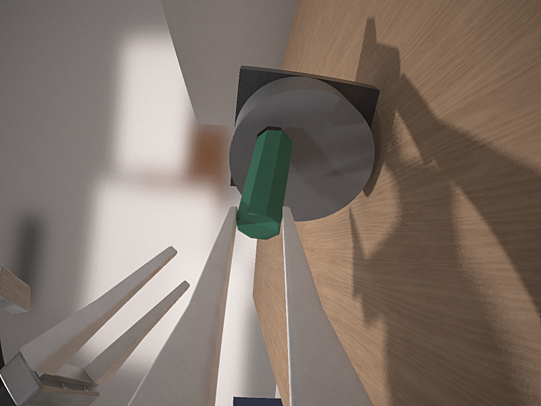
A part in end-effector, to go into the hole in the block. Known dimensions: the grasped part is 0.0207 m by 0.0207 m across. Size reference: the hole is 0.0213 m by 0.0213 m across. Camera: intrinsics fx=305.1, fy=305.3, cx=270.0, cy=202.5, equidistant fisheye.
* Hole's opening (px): (272, 141)
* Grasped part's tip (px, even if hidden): (274, 143)
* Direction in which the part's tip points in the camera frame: [0.14, -0.77, 0.63]
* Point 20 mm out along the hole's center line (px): (273, 153)
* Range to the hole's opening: 20.7 cm
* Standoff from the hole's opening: 18.9 mm
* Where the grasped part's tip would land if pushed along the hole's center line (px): (273, 132)

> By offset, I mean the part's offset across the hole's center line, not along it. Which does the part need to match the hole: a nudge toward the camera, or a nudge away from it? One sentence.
It needs a nudge away from the camera.

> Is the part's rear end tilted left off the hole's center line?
Yes

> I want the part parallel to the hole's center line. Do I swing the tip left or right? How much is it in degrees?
11 deg left

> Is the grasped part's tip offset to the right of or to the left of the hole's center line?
Right

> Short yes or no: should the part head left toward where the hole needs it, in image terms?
Yes

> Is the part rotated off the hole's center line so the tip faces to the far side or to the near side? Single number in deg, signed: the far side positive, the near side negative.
-16

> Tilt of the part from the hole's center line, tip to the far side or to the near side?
Near side
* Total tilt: 19 deg
